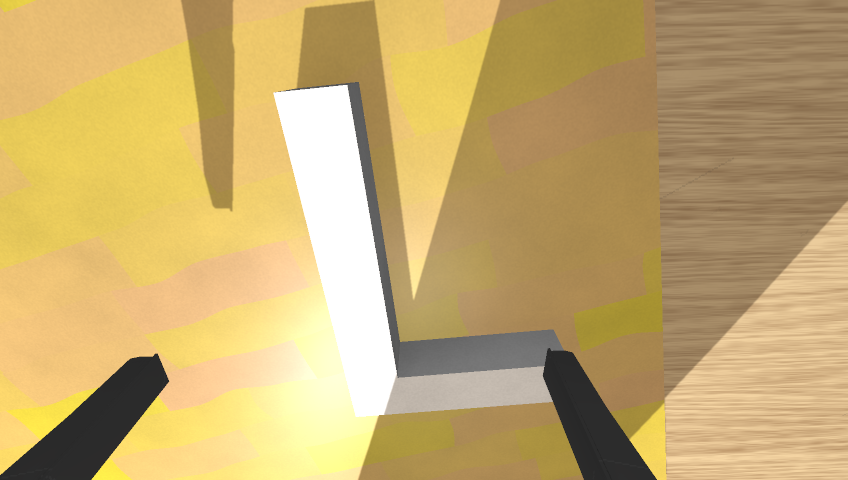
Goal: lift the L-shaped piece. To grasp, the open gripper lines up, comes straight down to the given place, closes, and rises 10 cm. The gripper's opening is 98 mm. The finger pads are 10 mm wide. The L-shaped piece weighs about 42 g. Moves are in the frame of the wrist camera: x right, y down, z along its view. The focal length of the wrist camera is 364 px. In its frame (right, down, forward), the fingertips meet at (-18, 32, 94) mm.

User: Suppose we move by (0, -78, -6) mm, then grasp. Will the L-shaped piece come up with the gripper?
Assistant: No.

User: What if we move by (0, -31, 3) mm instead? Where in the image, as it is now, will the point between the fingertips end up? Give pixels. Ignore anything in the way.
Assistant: (357, 243)

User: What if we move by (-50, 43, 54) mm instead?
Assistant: (256, 424)

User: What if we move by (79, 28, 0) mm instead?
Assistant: (661, 472)

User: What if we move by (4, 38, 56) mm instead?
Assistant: (390, 410)

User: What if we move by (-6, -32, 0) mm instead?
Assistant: (333, 241)

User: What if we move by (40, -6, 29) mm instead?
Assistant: (488, 318)
